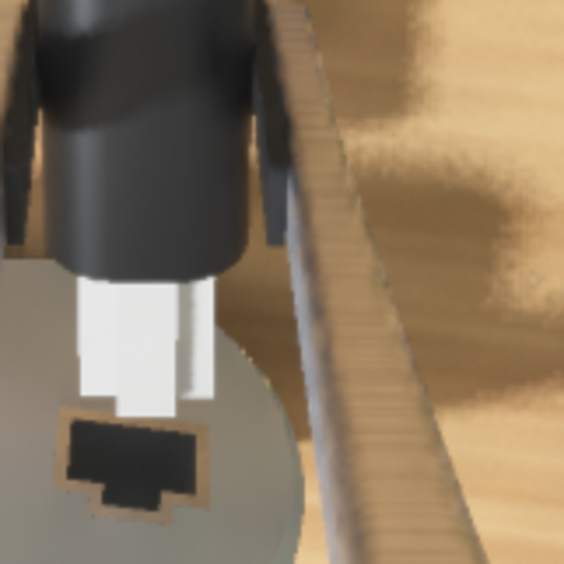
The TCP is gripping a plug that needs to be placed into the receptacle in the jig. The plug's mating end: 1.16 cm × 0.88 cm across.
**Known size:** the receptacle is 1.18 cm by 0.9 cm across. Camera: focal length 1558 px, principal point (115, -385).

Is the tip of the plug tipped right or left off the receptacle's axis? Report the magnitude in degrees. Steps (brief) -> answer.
Tip at (146, 369)
30 mm back along its center line: (145, 80)
If it were straight, that would be at (191, 87)
The difference has a component of 46.6 px left
At about 12.0 px/mm, that's 46.6 / 12.0 = 3.9 mm
Its tail end leans asin(3.9 / 30) = 7° that way, so its tip points right
Answer: 7° right
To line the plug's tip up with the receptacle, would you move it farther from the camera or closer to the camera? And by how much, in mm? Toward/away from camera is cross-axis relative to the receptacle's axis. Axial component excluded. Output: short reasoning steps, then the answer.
Tip at (146, 369), receptacle at (132, 456)
Gap along the axis ≈ 10.1 mm
Pushed straight in, it lands at (132, 456)
Its miss has a component of 0.0 px farther from the camera
Scale that way ≈ 8.96 px/mm
Offset = 0.0 / 8.96 = 0.0 mm
Answer: 0.0 mm
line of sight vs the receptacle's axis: 43°
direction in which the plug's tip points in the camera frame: [0.01, 0.95, 0.30]
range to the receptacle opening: 16.2 cm
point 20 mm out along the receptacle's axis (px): (160, 281)
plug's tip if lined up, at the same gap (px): (146, 369)
